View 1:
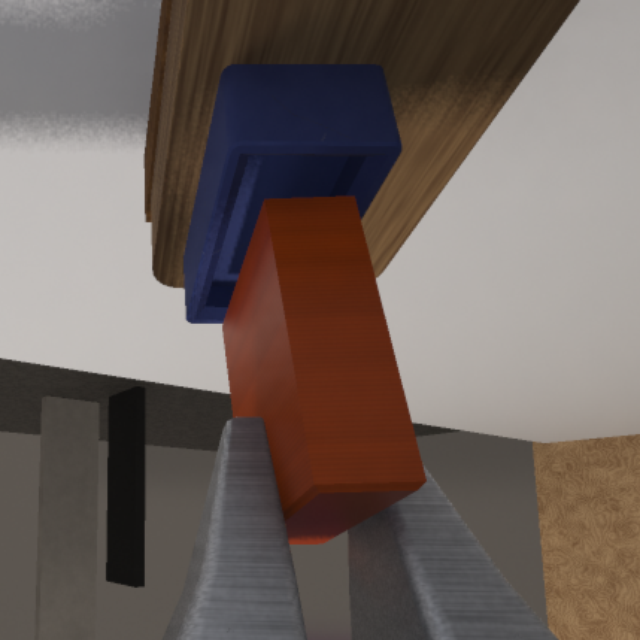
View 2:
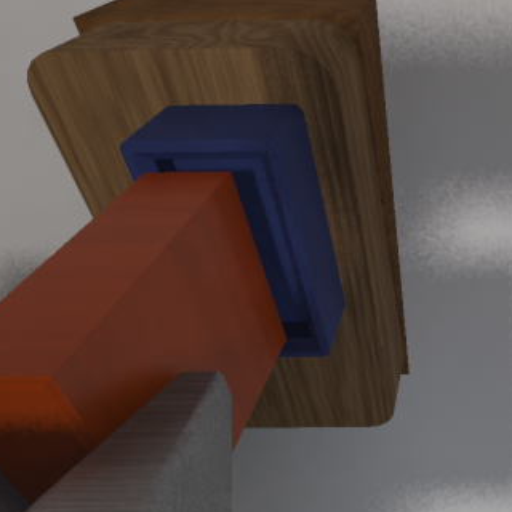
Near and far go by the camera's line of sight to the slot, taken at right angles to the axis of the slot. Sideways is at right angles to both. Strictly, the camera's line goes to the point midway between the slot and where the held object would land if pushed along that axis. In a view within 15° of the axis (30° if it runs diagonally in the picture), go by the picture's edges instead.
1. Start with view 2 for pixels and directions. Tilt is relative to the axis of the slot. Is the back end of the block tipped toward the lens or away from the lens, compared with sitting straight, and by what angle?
Away from the lens, 2°
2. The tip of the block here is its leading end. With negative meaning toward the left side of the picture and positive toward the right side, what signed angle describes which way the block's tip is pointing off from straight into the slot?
+2°
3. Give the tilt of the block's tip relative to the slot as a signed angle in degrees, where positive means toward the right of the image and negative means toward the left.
+2°
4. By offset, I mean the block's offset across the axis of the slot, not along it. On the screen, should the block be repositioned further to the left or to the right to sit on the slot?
It should be repositioned further to the right.
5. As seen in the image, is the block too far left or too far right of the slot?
Too far left
